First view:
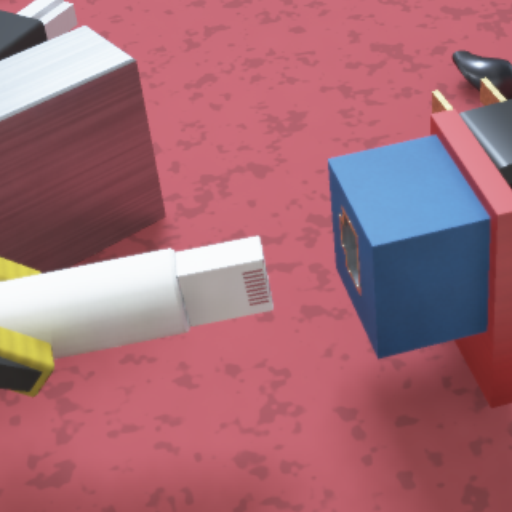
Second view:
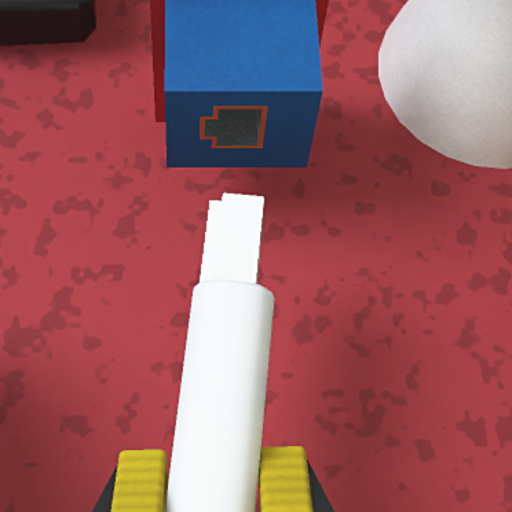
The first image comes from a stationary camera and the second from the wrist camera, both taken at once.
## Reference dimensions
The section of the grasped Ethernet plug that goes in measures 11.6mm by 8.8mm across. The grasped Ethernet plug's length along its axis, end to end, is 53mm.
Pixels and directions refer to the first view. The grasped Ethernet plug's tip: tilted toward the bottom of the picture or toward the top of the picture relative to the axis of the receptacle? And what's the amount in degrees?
down, 2.1°

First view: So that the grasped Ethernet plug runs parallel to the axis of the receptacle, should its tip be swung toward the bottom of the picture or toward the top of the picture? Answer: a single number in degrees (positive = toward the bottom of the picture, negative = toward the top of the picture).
-2.1

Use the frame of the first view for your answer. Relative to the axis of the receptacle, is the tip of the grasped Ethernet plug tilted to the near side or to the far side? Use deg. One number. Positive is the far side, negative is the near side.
-7.9

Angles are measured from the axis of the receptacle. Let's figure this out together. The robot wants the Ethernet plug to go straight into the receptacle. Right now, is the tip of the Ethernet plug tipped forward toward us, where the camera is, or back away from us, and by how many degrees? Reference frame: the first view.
Forward toward us, 7.9 degrees.

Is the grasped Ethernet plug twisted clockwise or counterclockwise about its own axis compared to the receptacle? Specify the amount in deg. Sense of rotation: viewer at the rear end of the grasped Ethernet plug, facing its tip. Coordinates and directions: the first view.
counterclockwise, 2.9°
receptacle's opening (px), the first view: (351, 251)
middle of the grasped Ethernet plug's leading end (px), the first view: (266, 273)
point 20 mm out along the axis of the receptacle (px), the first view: (242, 277)
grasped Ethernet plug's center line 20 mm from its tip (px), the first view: (153, 295)
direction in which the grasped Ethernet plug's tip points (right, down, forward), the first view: [0.98, -0.20, 0.03]
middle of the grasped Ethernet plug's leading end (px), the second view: (243, 208)
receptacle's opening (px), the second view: (238, 127)
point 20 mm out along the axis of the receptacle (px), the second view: (242, 232)
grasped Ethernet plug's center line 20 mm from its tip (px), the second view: (230, 324)
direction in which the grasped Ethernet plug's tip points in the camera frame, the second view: [0.10, -0.88, 0.46]
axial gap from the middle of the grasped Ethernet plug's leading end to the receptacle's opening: 16 mm
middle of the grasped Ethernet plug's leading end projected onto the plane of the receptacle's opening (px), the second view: (240, 127)
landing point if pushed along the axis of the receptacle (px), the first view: (352, 252)
